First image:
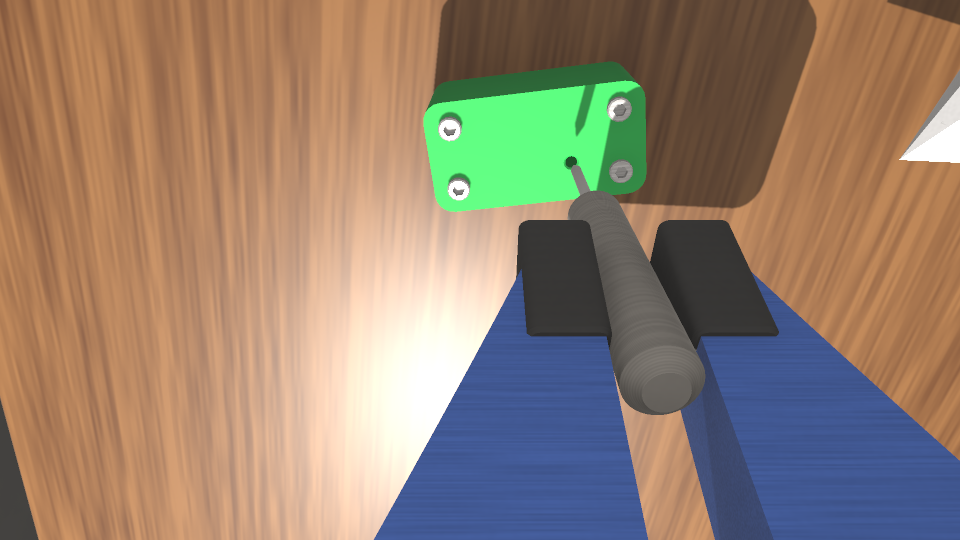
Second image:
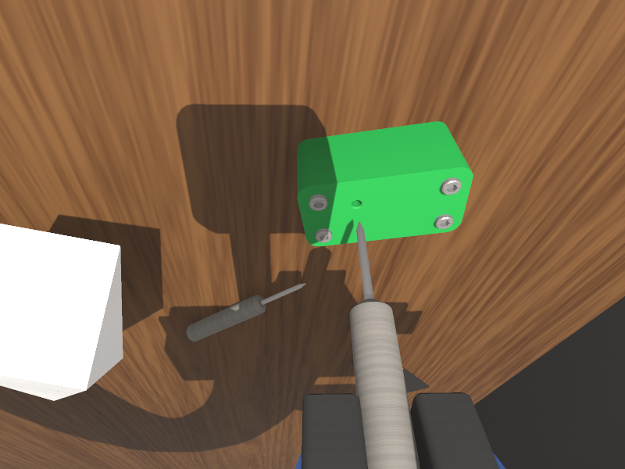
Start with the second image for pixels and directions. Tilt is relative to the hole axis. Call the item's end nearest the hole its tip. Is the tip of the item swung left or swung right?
It's swung right.
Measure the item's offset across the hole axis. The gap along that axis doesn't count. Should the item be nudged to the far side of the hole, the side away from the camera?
No
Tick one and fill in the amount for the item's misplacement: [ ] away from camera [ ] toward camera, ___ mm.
Away from camera, 1.1 mm
